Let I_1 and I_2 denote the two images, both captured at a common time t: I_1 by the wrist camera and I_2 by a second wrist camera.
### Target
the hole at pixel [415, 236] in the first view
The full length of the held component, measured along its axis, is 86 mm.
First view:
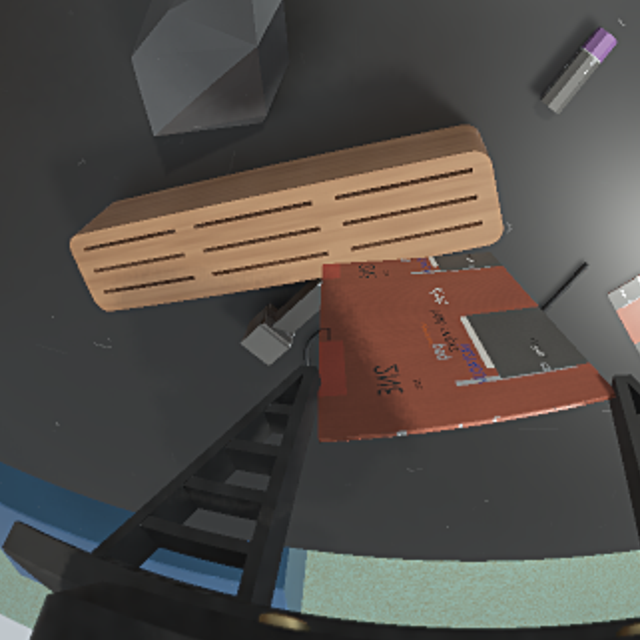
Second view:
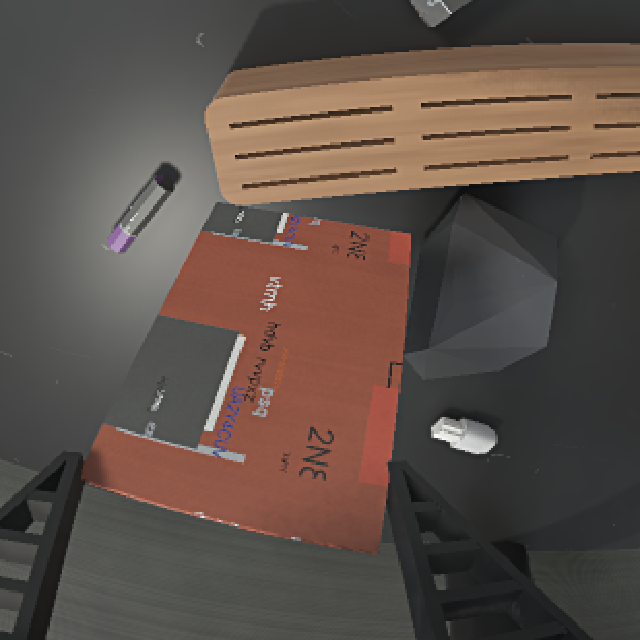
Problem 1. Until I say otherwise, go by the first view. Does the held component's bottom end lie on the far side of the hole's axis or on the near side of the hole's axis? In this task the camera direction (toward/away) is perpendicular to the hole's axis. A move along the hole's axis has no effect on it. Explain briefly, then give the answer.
The first view: tip at [408, 259], hole at [415, 236]
The second view: tip at [312, 218], hole at [310, 116]
Let g be the gap along the axis, d the offset away from the first view's camera, and s the offset to the right in the first view
s ≈ -2.6 mm
In the first view it looks 7.4 mm out along the axis: 0.44 g + 0.9 d + 0.01 s = 7.4
In the second view it looks 27.3 mm out along the axis: 0.31 g - 0.95 d - 0.08 s = 27.3
Solving: g = 45.1 mm, d = -13.8 mm
Answer: near side
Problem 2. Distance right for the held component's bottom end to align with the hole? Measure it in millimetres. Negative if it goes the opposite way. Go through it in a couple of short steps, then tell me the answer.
Tip at [408, 259], hole at [415, 236]
Gap along the axis ≈ 45.0 mm
Pushed straight in, it lands at [409, 204]
Its miss has a component of 6.5 px left
Scale that way ≈ 2.51 px/mm
Offset = 6.5 / 2.51 = 2.6 mm
Answer: 2.6
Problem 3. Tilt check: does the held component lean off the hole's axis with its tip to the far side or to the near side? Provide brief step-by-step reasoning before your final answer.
Tip at [408, 259]
50 mm back along its center line: [437, 331]
If it were straight, that would be at [406, 361]
The difference has a component of 27.0 px to the near side
At about 3.35 px/mm, that's 27.0 / 3.35 = 8.1 mm
Its rear end leans asin(8.1 / 50) = 9° that way, so its tip points to the far side
Answer: far side
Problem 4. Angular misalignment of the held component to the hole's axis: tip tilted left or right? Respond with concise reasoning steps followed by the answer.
Tip at [408, 259]
50 mm back along its center line: [437, 331]
If it were straight, that would be at [406, 361]
The difference has a component of 30.5 px right
At about 4.31 px/mm, that's 30.5 / 4.31 = 7.1 mm
Its rear end leans asin(7.1 / 50) = 8° that way, so its tip points left
Answer: left
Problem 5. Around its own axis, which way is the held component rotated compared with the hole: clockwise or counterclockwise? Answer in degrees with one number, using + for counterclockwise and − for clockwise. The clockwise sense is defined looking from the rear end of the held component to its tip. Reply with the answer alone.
-12
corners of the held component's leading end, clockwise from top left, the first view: [326, 263], [486, 252], [486, 254], [327, 266]
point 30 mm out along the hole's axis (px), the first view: [415, 274]
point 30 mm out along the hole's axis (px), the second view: [309, 149]
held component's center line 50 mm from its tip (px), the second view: [269, 362]
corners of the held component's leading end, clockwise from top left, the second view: [221, 202], [406, 233], [405, 235], [221, 204]
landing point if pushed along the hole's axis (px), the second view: [313, 156]
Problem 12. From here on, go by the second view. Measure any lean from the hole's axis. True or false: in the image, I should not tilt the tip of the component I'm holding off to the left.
False
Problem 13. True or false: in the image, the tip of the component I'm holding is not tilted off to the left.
True
